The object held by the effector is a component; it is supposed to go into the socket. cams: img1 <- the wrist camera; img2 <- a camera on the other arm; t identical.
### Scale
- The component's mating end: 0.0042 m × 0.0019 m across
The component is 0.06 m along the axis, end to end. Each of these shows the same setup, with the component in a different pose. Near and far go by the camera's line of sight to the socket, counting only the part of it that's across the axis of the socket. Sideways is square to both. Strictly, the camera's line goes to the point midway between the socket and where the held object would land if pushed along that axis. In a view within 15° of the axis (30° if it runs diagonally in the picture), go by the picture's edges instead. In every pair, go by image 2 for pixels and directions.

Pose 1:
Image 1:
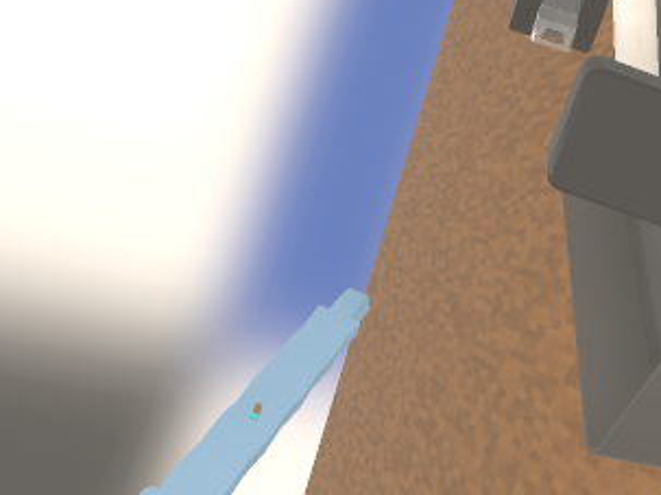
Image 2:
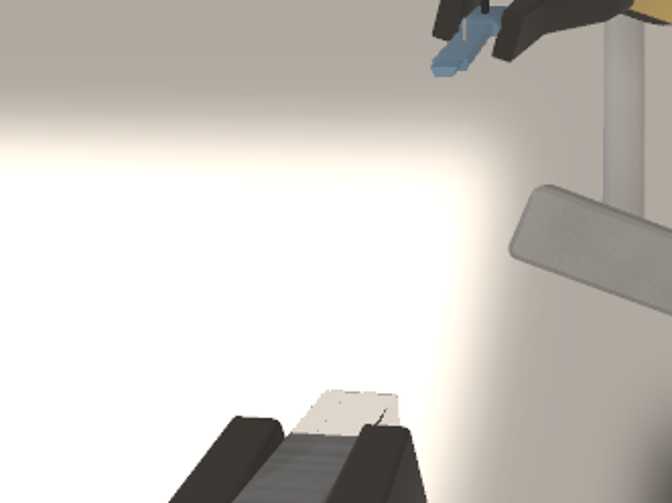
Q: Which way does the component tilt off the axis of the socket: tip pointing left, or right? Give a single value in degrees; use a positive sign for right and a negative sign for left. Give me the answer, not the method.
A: 5.5

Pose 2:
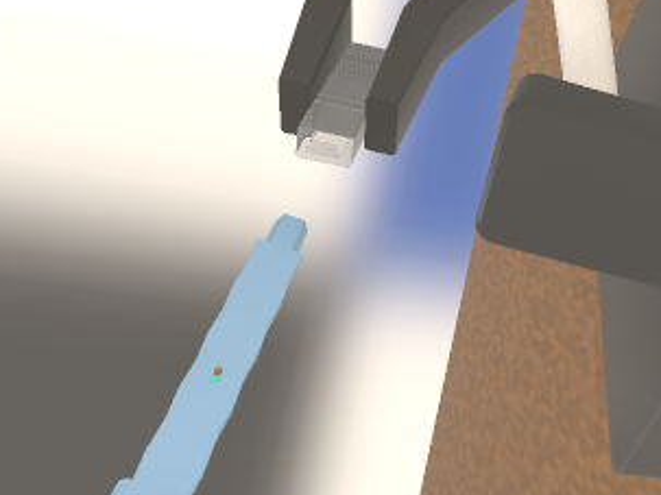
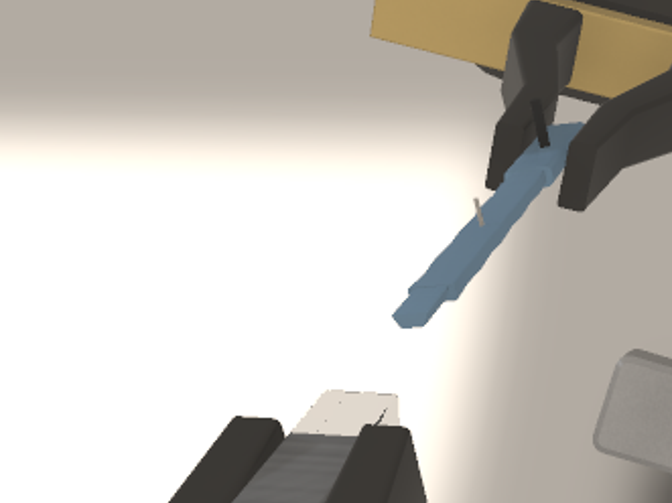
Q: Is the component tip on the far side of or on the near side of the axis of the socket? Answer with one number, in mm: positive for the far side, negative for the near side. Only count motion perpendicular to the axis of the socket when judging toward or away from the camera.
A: -2.8
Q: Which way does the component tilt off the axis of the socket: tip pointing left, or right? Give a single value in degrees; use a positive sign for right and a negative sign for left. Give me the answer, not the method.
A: -1.3

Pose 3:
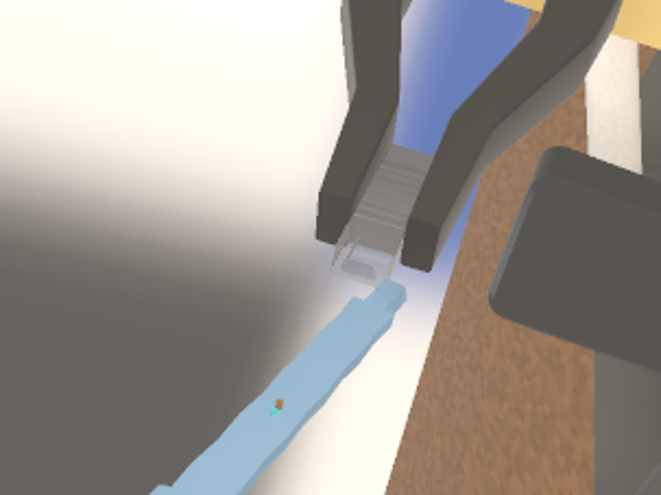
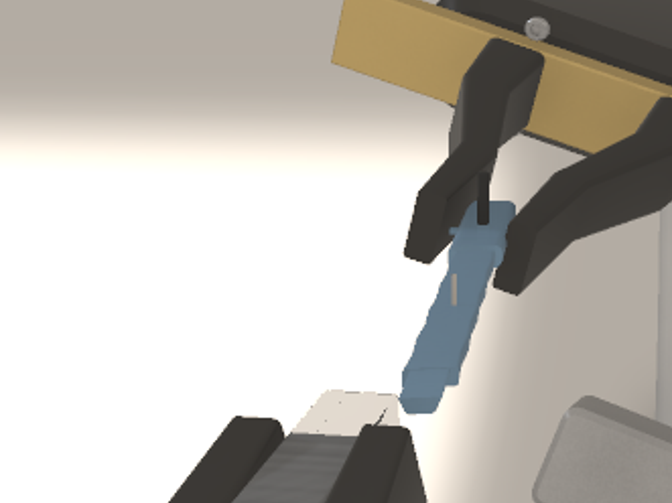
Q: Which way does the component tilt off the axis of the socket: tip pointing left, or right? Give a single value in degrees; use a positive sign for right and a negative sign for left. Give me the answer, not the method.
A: 6.9

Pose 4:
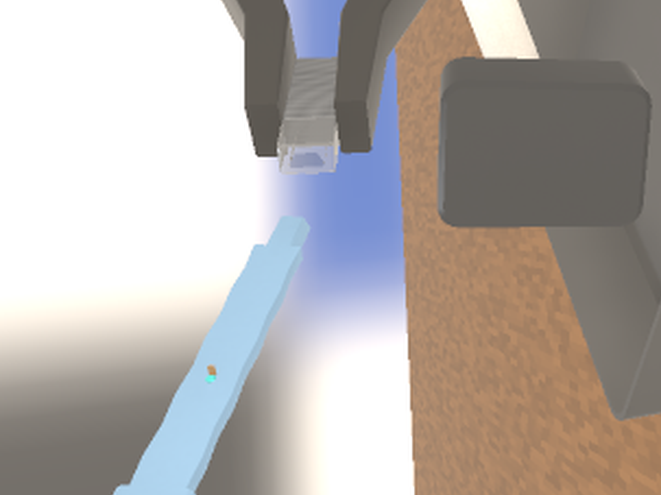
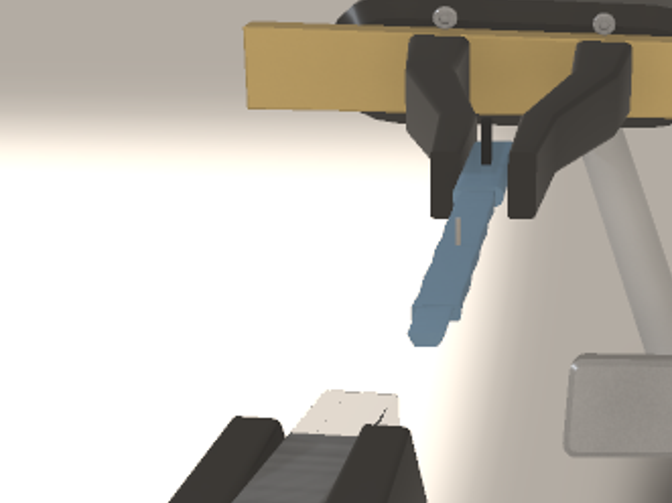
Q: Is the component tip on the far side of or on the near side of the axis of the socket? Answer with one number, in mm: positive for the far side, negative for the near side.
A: 1.2
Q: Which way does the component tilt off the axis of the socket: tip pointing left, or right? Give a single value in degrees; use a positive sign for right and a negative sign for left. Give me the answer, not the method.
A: 9.2
